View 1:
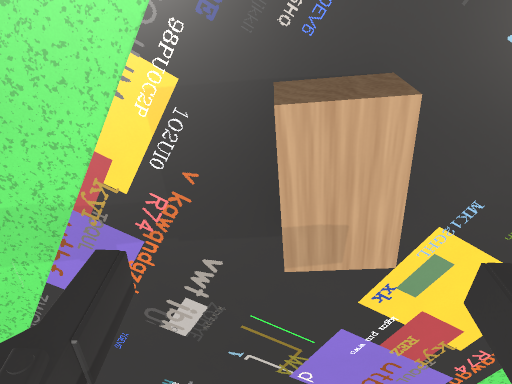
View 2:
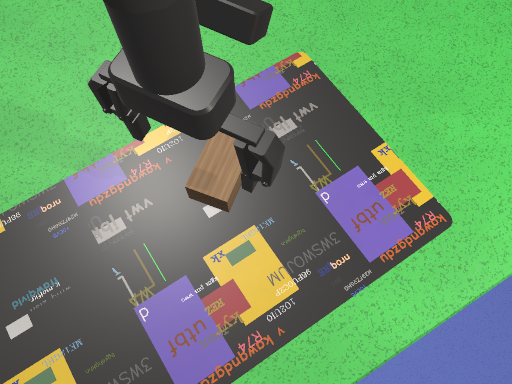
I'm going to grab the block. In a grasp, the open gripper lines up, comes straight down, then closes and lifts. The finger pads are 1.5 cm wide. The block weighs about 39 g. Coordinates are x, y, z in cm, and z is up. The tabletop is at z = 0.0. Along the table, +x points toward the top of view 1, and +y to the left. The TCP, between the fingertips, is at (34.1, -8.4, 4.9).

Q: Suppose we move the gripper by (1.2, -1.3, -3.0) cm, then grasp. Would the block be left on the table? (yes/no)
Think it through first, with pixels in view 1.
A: Open fingertips: (192, 183) and (478, 191)
Their height above the table: 1.9 cm
Way in: clear.
The fingers overlap it by 0.7 cm from their tips.
Width at the pads: 4.0 cm
Once gripped, the pads press on it about 5° from head-on.
Weight: about 39 g
Center of mass: (336, 177), 0.1 cm horizontally from the middle of where it's gripped
The pads can hold that.
Answer: no

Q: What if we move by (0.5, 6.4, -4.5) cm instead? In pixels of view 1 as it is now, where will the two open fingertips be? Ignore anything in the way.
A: (8, 176) and (251, 183)

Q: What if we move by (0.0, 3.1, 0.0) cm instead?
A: (27, 268) and (360, 280)

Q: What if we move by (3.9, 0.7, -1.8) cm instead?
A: (101, 118) and (455, 126)

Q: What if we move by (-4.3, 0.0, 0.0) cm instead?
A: (153, 361) and (432, 373)

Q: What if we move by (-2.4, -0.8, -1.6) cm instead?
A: (179, 290) and (449, 299)
